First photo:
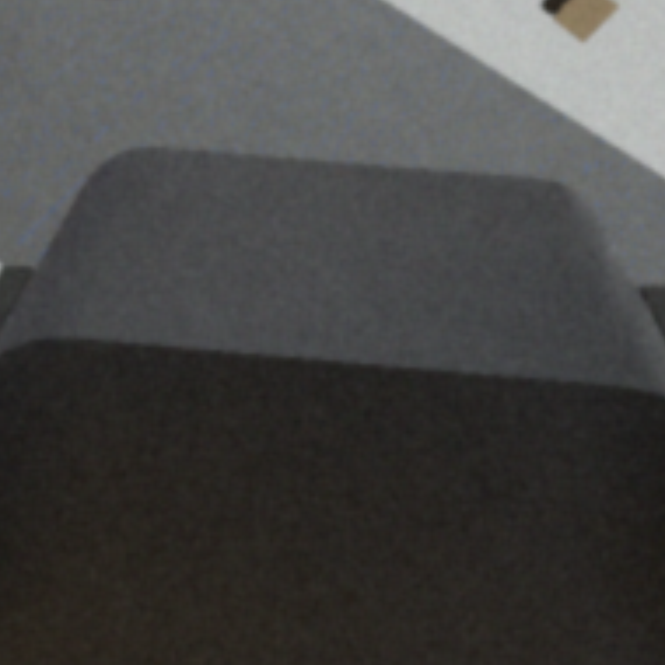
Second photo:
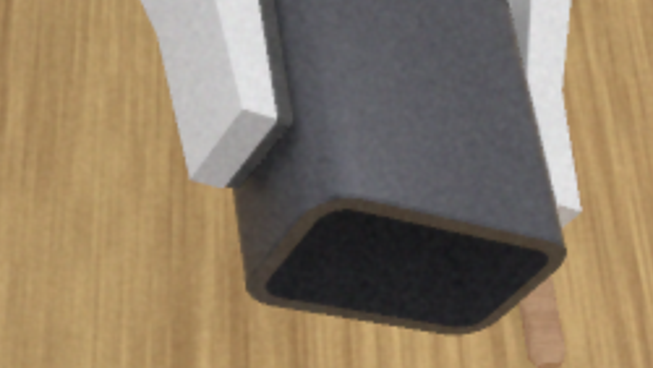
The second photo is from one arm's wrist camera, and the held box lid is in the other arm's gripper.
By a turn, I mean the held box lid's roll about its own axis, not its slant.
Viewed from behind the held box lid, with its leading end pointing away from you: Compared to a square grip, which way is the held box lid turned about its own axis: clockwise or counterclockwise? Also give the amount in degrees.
clockwise, 3 deg
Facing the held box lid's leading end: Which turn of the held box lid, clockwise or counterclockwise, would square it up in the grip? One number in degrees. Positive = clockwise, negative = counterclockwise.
3
